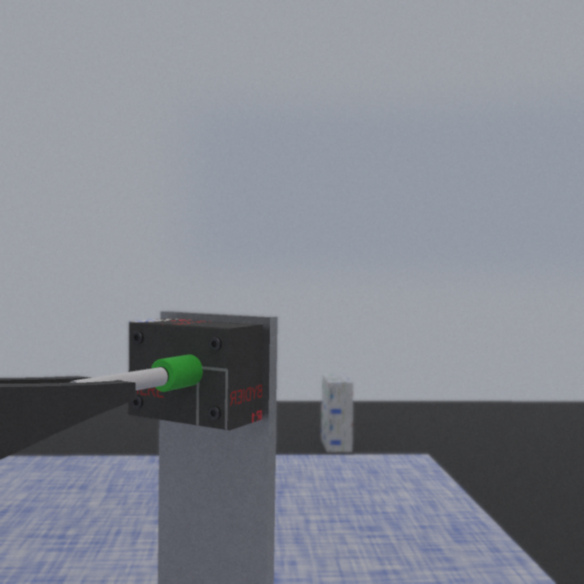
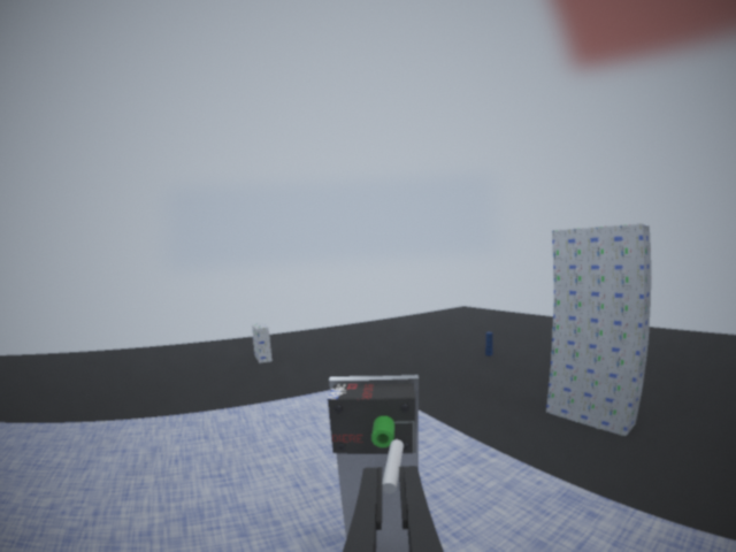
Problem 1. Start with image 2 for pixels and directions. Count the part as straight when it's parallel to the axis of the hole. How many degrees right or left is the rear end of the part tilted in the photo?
5° left.
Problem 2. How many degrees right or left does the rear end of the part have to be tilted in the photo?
5° right.
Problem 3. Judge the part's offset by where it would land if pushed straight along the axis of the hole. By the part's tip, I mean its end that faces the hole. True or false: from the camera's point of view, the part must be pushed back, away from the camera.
True
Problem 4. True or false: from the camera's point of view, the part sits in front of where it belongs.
True
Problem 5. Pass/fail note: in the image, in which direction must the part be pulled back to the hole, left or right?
Left
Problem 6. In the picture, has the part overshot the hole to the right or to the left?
It has overshot to the right.
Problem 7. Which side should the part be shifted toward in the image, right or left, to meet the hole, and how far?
Left, 6.7 mm
